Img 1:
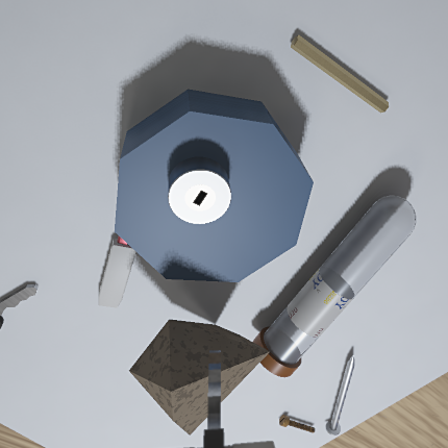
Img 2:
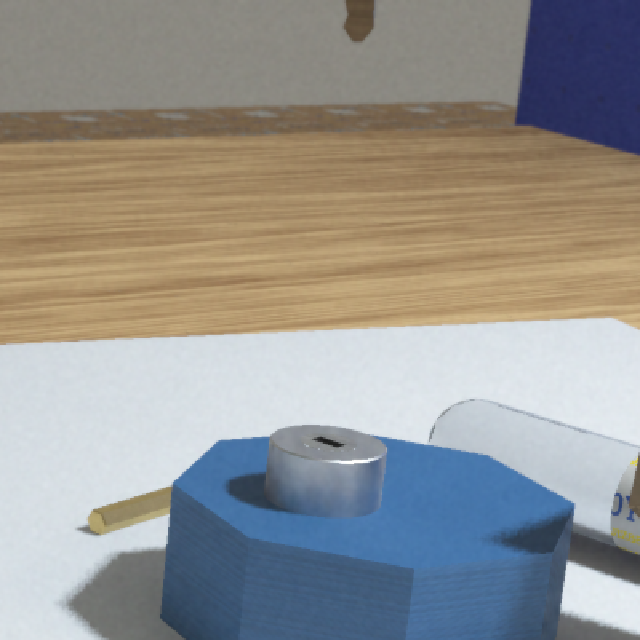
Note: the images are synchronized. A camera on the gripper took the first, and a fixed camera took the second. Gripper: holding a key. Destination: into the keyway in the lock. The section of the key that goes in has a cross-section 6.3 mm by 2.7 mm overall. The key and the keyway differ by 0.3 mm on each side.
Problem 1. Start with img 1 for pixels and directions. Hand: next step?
Swing the key's rear end 4° to the right and 4° further from the camera, pivoting on its tip. Twist it 31° clockwise, as seen from its rear end. Shift the key 3.1 mm further from the camera. Then guide it straight in.
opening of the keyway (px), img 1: [200, 197]
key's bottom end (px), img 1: [214, 353]
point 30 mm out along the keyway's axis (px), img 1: [204, 238]
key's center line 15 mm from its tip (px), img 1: [214, 402]
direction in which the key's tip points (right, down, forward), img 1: [-0.16, -0.41, 0.90]
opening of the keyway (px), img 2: [328, 442]
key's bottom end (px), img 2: [357, 41]
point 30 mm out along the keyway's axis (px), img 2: [343, 308]
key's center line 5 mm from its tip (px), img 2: [358, 16]
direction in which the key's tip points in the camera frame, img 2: [-0.03, 0.94, 0.34]
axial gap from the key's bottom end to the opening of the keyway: 86.5 mm
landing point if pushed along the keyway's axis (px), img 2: [314, 440]
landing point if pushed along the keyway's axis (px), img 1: [199, 191]
